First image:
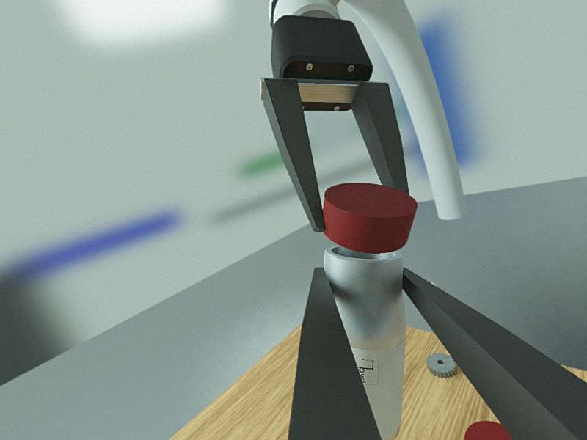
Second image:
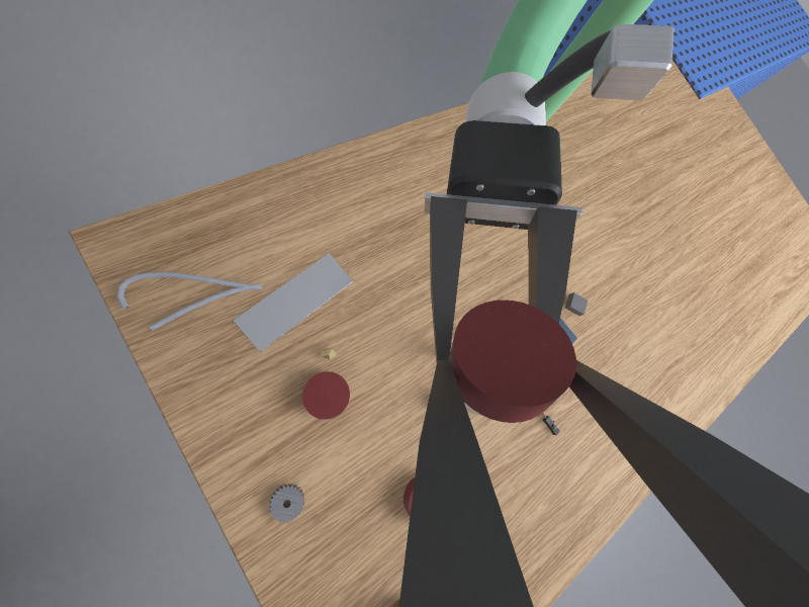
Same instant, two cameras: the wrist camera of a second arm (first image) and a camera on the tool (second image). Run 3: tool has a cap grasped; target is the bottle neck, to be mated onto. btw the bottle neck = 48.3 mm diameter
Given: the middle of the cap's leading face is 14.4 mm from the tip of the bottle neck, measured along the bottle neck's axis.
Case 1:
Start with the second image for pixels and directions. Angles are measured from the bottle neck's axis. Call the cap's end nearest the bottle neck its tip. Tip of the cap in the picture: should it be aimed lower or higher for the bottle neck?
higher

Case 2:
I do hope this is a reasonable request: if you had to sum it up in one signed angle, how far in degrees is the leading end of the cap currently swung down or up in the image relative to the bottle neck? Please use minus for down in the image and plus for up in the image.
-23°

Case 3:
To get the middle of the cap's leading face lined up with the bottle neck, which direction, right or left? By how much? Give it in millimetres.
0.2 mm left

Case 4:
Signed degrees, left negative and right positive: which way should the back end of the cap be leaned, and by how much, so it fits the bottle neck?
-3°

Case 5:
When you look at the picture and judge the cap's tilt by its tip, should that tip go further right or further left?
The tip should go further right.

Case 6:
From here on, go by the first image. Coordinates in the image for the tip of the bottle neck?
[362, 251]

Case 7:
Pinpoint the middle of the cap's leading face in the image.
[362, 229]

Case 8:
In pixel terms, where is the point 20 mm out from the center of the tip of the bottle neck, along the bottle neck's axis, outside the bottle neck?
[363, 220]

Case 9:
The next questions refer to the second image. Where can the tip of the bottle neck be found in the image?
[495, 370]

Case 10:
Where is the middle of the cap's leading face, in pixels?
[501, 369]

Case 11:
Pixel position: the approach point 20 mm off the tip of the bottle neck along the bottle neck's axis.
[503, 368]

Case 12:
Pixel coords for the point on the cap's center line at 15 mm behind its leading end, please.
[509, 355]

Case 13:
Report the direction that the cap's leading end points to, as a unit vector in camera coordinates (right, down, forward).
[0.02, 0.58, 0.81]

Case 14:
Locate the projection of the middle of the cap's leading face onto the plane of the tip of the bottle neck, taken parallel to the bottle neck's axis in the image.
[495, 370]

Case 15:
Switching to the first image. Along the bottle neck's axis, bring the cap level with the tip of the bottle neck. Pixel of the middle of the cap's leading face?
[362, 251]
